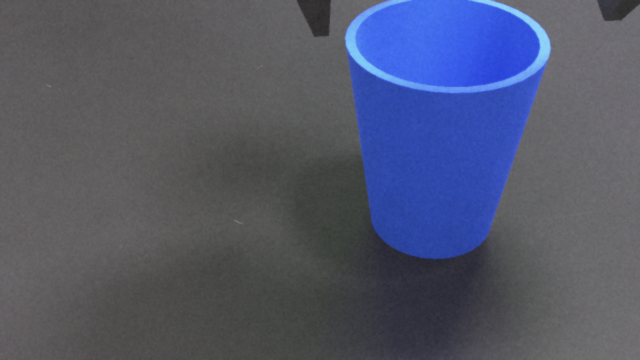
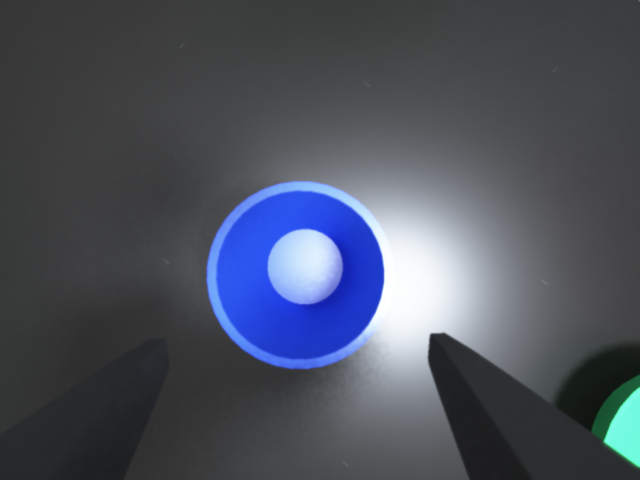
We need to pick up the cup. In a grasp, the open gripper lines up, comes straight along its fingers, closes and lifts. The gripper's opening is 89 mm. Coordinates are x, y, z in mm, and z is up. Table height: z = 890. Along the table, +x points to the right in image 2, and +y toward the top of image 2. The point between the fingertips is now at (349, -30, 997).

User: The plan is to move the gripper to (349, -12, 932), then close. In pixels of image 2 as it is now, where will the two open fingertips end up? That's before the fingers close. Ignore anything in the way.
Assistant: (215, 284) and (393, 280)

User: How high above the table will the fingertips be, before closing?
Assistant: 42 mm

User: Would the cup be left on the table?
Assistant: No

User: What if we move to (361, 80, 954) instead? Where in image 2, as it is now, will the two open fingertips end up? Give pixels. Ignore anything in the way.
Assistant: (232, 84) and (428, 82)

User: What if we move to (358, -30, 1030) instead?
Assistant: (161, 382) and (499, 374)

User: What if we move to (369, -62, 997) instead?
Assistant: (228, 448) and (489, 442)

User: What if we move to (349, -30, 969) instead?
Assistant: (192, 335) and (409, 330)

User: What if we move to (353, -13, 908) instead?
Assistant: (232, 283) and (391, 280)

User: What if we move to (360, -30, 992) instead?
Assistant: (206, 348) and (455, 343)

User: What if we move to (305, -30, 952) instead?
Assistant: (104, 327) and (303, 323)
